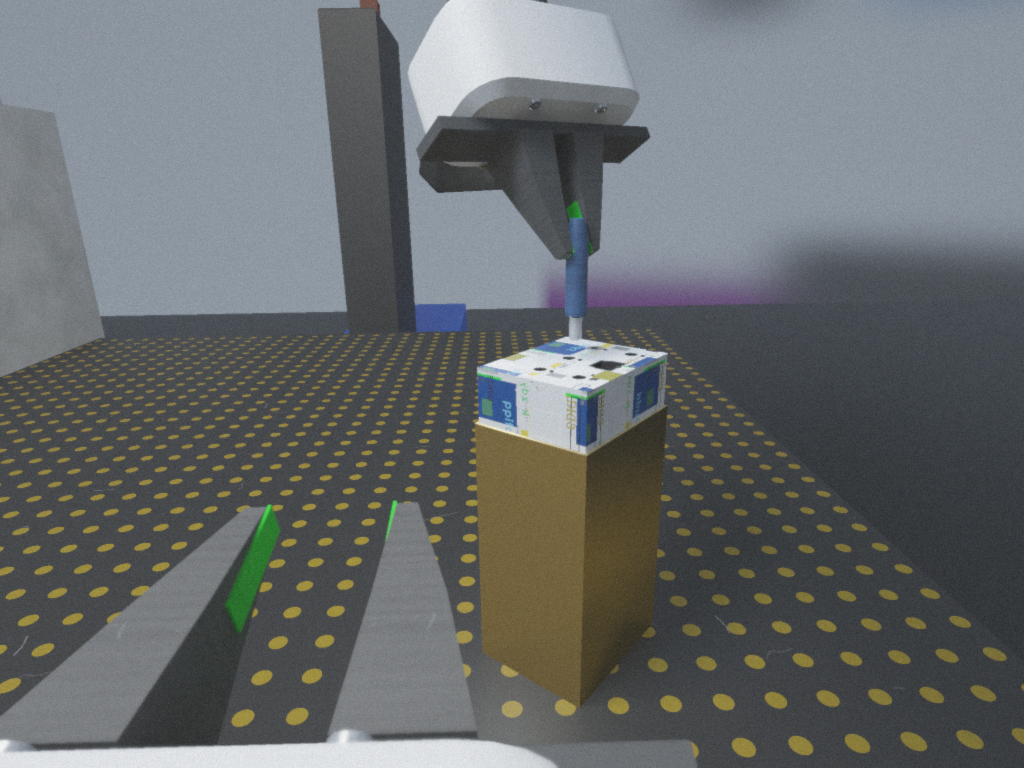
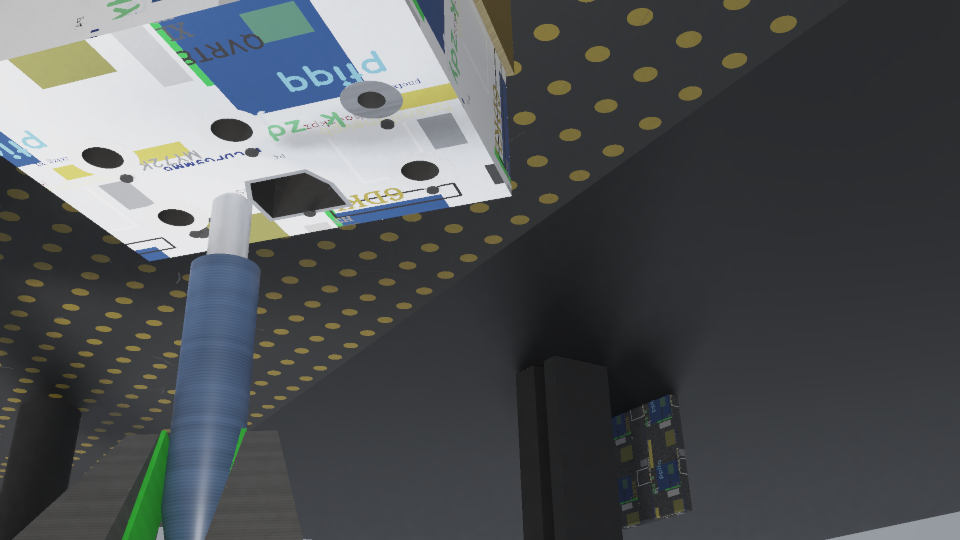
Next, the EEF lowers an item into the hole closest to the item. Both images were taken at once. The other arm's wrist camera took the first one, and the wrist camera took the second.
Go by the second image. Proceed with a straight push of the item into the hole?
No. Move the item 1.2 mm left and 3.9 mm towards the camera. Then slide it straight in.
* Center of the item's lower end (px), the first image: [575, 339]
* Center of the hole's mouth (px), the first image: [568, 358]
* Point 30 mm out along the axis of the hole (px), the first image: [570, 290]
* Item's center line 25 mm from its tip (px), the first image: [576, 281]
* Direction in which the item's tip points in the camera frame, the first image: [0.01, 0.95, 0.32]
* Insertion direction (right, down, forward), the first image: [0.01, 0.95, 0.32]
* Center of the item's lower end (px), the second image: [233, 199]
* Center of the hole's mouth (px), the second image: [231, 130]
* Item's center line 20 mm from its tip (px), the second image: [219, 330]
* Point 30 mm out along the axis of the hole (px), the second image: [210, 324]
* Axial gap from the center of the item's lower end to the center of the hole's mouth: 9.0 mm
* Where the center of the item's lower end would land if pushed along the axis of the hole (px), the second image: [238, 146]
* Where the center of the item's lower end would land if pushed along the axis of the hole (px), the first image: [574, 360]
